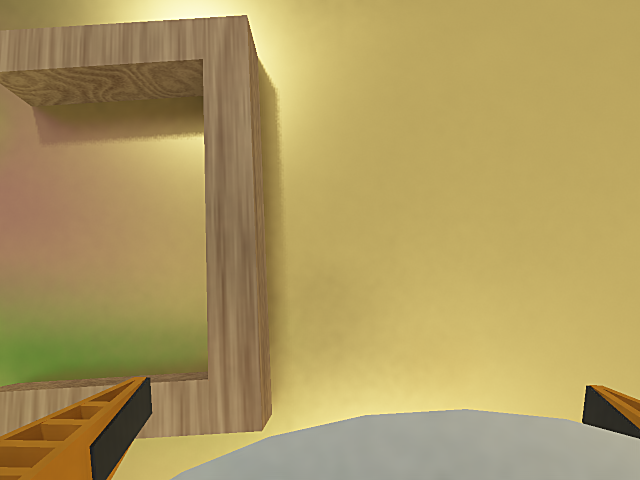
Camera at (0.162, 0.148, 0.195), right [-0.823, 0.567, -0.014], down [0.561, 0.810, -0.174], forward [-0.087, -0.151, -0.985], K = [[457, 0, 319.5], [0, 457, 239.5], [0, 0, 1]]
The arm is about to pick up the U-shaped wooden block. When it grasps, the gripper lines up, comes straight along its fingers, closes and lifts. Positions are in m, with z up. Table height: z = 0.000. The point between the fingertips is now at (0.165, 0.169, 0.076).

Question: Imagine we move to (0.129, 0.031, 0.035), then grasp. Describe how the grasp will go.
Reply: The fingers miss it, and close on air.

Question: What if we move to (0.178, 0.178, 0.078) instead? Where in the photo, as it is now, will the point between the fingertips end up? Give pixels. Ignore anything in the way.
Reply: (344, 464)

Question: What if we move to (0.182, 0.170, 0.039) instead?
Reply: (313, 413)

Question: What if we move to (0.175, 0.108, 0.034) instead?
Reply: (233, 248)

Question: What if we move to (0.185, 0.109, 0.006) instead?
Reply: (227, 274)

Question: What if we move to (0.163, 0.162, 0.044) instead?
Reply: (348, 361)

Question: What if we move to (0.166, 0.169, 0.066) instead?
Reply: (360, 395)

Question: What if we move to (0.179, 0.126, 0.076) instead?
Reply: (223, 289)
